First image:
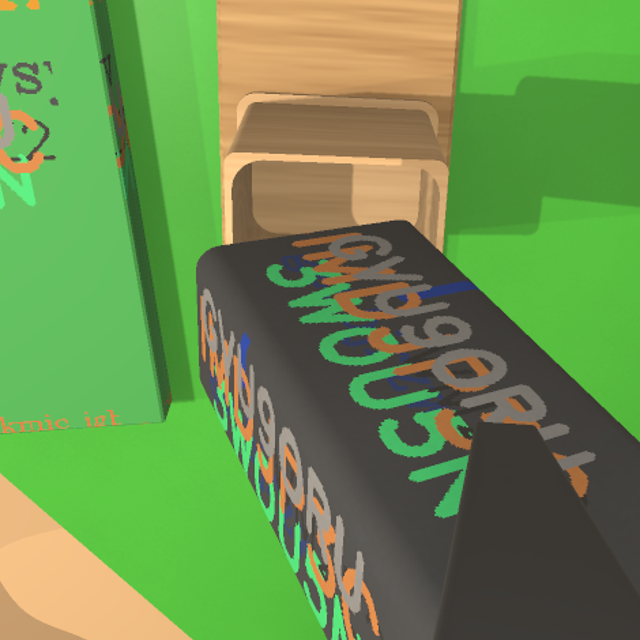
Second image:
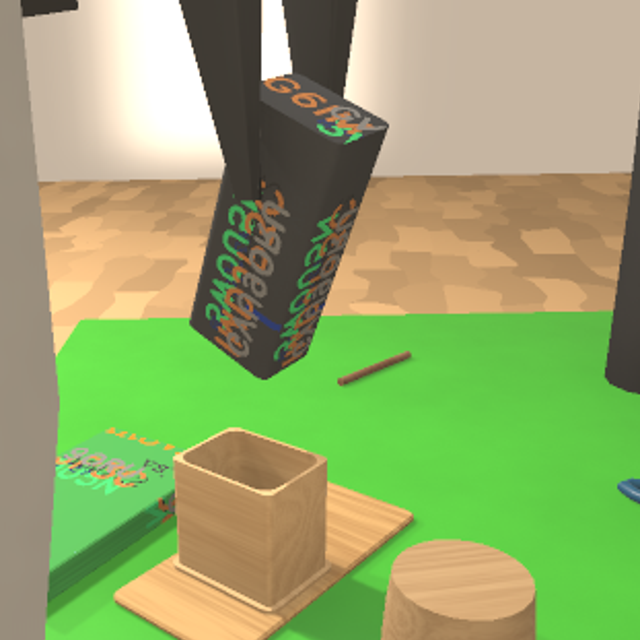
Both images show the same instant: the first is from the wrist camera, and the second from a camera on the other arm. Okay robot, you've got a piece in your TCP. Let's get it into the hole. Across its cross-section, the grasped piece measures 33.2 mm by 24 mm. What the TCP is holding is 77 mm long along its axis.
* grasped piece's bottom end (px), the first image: [310, 304]
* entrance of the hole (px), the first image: [335, 237]
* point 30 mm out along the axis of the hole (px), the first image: [334, 306]
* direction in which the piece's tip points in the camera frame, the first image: [-0.48, -0.47, 0.74]
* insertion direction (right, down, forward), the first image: [-0.10, -0.40, 0.91]
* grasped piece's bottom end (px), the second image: [248, 337]
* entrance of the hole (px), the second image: [249, 458]
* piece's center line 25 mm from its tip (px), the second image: [267, 273]
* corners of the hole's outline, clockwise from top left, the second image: [175, 458], [233, 428], [324, 458], [268, 494]
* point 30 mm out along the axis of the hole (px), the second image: [247, 372]
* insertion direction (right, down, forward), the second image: [0.04, 0.93, 0.37]
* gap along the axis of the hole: 39.3 mm
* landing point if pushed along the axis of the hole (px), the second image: [250, 450]
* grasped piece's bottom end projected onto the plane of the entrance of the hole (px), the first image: [317, 213]
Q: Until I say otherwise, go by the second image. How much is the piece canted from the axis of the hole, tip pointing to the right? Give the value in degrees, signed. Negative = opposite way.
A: -14
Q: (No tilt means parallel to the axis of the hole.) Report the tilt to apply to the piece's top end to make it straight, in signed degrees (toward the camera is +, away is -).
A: -20°
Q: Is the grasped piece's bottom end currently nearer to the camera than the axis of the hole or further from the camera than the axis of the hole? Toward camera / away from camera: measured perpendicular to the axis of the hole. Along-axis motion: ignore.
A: further
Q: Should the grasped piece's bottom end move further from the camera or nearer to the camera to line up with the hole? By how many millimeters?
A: 6.0 mm nearer
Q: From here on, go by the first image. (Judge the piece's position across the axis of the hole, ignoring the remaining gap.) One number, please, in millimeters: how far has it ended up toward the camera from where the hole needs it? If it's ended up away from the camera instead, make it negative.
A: +4.7 mm
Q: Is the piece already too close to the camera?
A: Yes
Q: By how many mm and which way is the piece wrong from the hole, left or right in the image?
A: 3.7 mm left
